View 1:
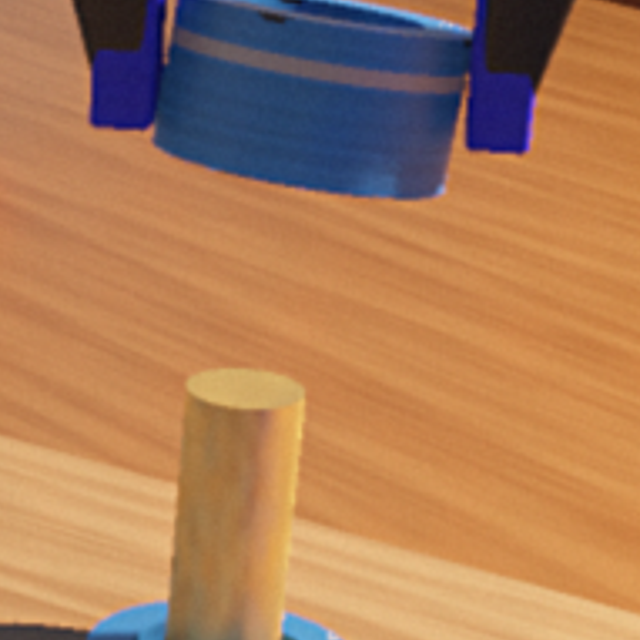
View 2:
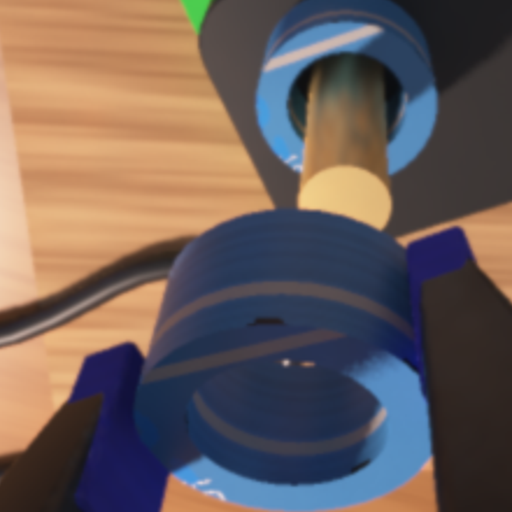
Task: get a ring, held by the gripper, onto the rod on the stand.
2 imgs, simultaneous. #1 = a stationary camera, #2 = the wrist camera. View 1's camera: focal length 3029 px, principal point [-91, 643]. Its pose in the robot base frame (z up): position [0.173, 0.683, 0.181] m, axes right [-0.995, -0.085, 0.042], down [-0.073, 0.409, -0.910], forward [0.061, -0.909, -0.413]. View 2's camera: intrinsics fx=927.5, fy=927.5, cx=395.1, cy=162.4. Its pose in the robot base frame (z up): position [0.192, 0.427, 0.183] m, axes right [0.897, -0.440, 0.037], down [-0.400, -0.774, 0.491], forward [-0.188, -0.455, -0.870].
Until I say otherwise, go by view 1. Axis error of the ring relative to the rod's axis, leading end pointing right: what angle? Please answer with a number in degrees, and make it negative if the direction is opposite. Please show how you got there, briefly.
Leading end at [296, 167]
10 mm back along its center line: [314, 72]
If it were straight, that would be at [305, 73]
The difference has a component of 9.3 px right
At about 9.67 px/mm, that's 9.3 / 9.67 = 1.0 mm
Its rear end leans asin(1.0 / 10) = 6° that way, so its leading end points left
Final answer: -6
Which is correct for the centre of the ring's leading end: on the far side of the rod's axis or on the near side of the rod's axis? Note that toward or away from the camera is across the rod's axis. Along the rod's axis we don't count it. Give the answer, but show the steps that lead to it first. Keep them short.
View 1: leading end at [296, 167], rod at [245, 388]
View 2: leading end at [301, 307], rod at [344, 206]
Let g be the gap along the axis, d the offset away from view 1's camera, and s the offset to the right in view 1
s ≈ 3.2 mm
In view 1 it looks 23.5 mm out along the axis: 0.94 g + 0.33 d = 23.5
In view 2 it looks 11.8 mm out along the axis: 0.53 g + 0.76 d + 0.37 s = 11.8
Solving: g = 26.6 mm, d = -4.6 mm
Final answer: near side
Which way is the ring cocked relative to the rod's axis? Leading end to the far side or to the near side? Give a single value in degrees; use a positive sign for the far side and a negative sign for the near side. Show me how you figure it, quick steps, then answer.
If it were straight, the ring would be seen about 75° from end-on
It's seen about 82° from end-on
Its rear end leans 82 - 75 = 7° to the far side, so its leading end points to the near side
Final answer: -7
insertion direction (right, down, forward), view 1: [-0.04, 0.91, 0.41]
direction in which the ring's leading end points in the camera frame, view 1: [-0.15, 0.94, 0.31]
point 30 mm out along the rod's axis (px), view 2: [341, 345]
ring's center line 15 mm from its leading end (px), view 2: [289, 414]
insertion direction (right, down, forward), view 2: [-0.04, -0.49, 0.87]
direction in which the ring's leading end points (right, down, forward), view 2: [0.00, -0.62, 0.79]
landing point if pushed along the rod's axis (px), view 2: [311, 189]
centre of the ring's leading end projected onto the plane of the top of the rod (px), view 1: [273, 404]
